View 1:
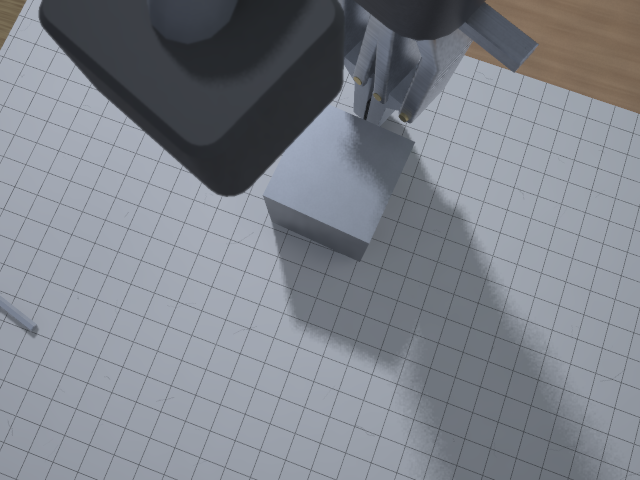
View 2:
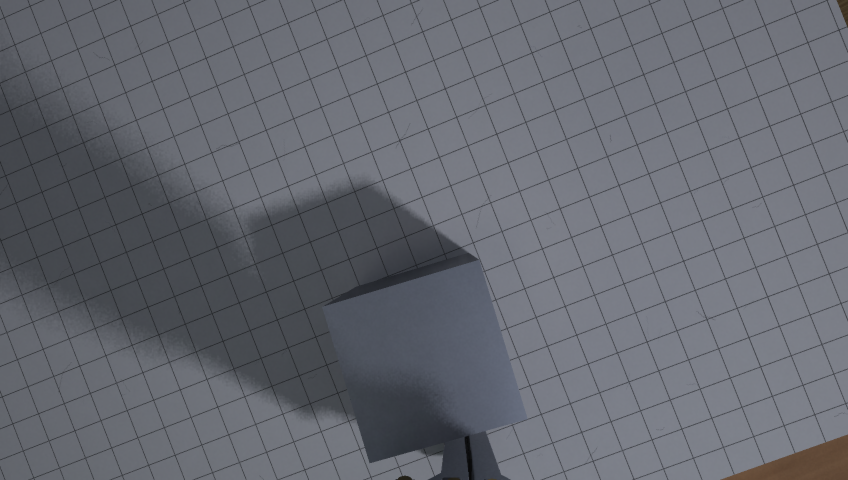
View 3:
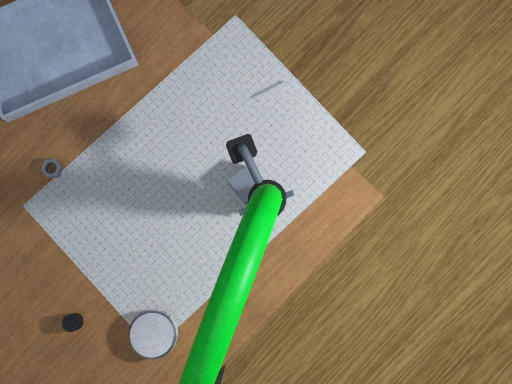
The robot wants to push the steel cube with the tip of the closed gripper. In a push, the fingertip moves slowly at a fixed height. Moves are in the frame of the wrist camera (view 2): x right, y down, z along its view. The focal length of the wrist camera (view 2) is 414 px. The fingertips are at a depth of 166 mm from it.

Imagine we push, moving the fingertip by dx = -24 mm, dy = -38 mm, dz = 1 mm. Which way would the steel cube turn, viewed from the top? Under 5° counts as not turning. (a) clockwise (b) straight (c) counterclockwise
a

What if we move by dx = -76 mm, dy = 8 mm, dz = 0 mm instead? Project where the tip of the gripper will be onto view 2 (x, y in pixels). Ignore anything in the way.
[275, 474]
